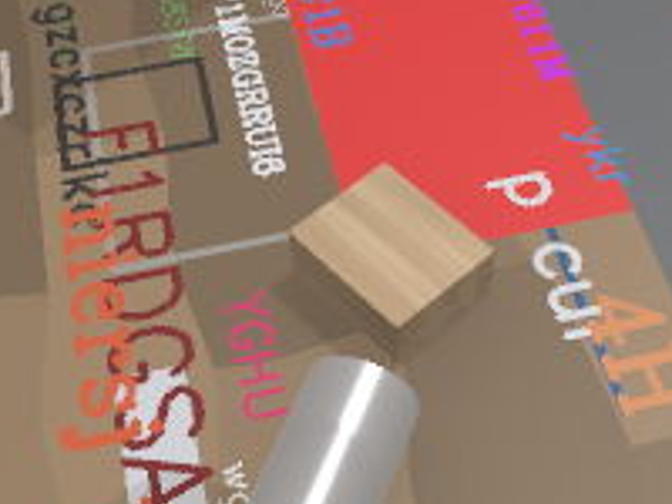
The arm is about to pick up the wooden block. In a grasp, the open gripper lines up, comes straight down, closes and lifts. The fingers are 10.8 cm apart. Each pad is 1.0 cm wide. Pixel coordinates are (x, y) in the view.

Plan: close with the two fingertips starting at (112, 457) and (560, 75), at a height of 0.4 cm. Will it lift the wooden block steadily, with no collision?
Yes
